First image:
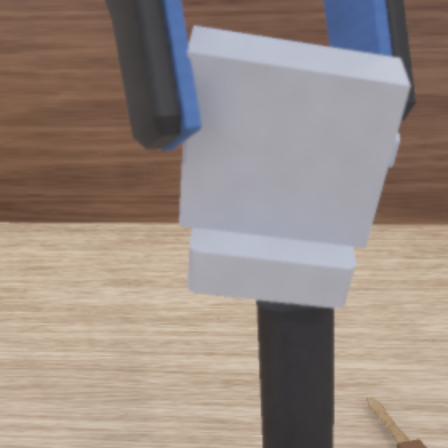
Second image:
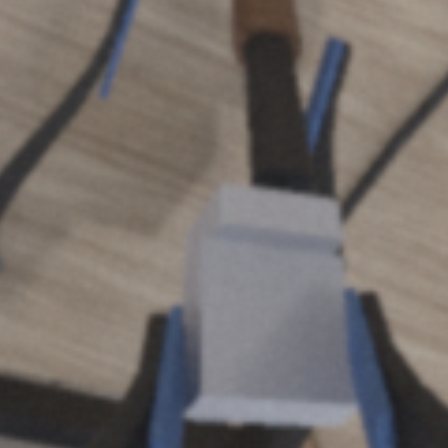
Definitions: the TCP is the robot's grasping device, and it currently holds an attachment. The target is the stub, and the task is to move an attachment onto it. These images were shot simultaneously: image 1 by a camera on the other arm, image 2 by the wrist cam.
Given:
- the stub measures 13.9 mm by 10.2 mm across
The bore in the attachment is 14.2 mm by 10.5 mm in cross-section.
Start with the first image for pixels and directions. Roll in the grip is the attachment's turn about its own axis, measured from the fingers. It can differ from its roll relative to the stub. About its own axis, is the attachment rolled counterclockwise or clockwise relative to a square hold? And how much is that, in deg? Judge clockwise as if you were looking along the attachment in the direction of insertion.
clockwise, 24°

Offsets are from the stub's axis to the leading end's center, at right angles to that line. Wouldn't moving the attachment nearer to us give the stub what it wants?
No

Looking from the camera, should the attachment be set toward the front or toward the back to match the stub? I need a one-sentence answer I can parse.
It should be set toward the back.

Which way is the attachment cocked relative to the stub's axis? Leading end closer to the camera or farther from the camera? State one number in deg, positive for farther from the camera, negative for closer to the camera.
20

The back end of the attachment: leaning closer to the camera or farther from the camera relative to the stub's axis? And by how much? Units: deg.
closer, 20°

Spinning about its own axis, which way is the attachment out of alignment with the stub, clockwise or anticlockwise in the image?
It's out clockwise.

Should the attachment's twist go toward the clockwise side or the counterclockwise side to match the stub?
counterclockwise

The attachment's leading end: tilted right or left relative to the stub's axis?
left

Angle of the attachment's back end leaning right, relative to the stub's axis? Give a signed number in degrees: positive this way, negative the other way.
9
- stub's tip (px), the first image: (295,299)
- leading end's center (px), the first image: (267,260)
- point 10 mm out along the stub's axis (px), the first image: (294,244)
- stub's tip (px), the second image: (283,191)
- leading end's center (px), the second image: (260,219)
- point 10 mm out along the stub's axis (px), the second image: (287,224)
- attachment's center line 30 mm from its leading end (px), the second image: (271,383)
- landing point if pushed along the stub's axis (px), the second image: (259,193)
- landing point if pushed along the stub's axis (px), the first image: (269,304)

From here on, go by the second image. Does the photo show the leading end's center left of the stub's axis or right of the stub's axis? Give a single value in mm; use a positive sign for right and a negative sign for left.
-5

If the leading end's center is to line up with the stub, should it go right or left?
right
